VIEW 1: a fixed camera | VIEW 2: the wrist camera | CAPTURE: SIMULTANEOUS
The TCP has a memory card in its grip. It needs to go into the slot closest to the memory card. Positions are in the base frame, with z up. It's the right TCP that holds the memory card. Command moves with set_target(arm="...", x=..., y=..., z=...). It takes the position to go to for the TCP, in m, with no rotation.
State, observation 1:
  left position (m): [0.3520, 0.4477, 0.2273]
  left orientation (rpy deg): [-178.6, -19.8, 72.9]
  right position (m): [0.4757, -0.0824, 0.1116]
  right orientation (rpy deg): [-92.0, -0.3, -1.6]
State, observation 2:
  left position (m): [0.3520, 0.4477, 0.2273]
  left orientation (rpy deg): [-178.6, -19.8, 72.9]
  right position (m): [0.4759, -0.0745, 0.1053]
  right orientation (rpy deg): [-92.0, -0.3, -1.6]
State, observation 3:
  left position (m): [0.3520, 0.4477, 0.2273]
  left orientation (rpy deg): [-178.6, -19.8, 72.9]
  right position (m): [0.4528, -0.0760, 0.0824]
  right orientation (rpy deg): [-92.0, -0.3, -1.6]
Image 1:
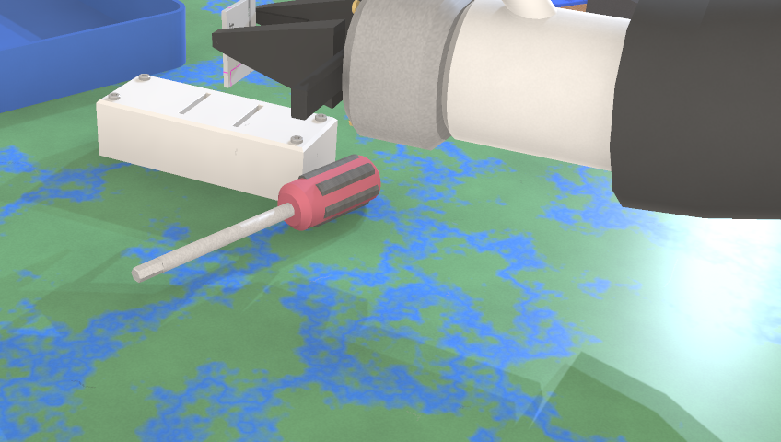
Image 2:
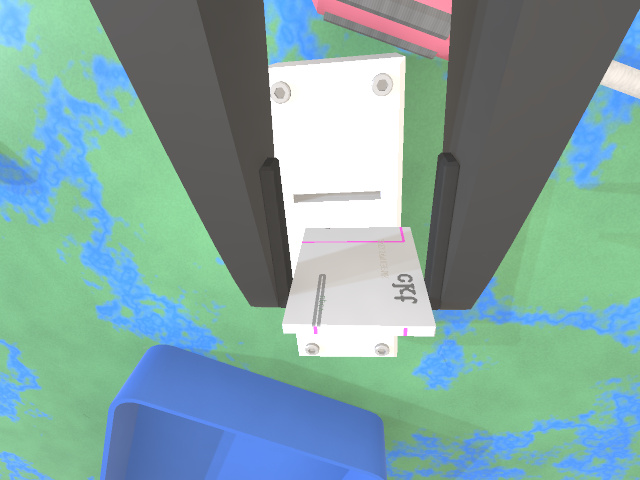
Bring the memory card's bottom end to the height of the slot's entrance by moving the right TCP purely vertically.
set_target(arm="right", x=0.4528, y=-0.0760, z=0.0634)
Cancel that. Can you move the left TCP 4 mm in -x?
set_target(arm="left", x=0.3480, y=0.4477, z=0.2273)
